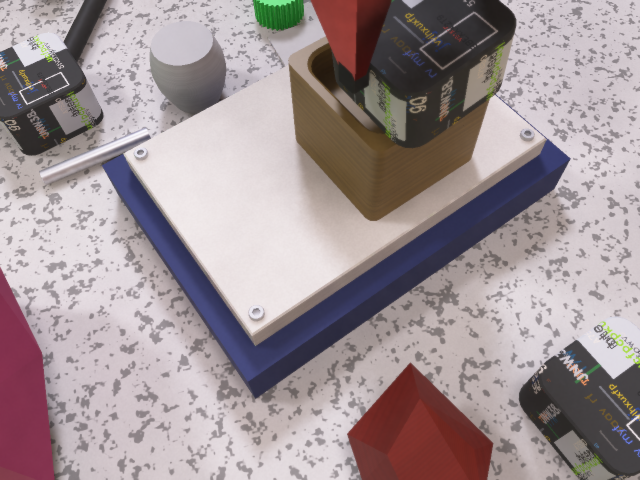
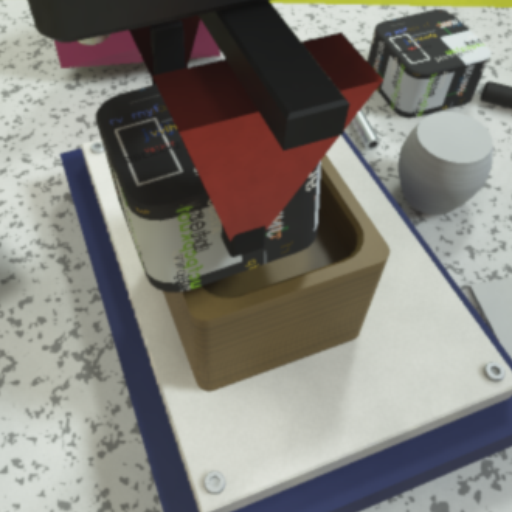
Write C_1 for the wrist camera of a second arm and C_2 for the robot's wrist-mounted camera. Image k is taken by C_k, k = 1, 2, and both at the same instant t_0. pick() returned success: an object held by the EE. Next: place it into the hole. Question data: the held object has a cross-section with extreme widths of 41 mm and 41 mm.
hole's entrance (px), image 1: [390, 69]
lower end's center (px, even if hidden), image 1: [416, 79]
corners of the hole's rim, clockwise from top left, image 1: [301, 60], [399, 7], [481, 78], [380, 139]
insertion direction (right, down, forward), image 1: [0.03, 0.49, 0.87]
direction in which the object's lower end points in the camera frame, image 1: [0.11, 0.40, 0.91]
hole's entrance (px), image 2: [256, 209]
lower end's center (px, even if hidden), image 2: [212, 212]
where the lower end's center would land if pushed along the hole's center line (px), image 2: [213, 224]
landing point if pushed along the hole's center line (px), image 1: [415, 89]
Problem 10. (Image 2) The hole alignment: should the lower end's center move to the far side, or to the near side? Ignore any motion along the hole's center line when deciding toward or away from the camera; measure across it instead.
far side
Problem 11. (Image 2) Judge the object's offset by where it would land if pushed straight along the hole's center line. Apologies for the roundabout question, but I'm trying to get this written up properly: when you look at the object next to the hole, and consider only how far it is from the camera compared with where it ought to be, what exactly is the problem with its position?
It's too close to the camera
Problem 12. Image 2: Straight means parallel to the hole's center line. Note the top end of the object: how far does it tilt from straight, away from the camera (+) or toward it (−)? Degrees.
6°
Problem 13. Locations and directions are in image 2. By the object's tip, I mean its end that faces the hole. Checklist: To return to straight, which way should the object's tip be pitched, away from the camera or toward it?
The tip should be pitched 6° away from the camera.
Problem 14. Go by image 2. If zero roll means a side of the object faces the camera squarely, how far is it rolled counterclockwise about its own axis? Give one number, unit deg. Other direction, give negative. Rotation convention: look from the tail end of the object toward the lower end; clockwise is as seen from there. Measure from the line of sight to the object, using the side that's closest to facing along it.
+15
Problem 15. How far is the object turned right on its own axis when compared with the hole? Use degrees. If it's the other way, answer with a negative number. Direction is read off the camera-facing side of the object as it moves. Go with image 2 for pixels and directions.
0
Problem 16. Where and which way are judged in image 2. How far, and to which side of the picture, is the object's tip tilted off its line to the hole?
4° to the right
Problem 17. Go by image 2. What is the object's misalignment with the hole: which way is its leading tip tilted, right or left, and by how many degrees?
Right, 4 degrees
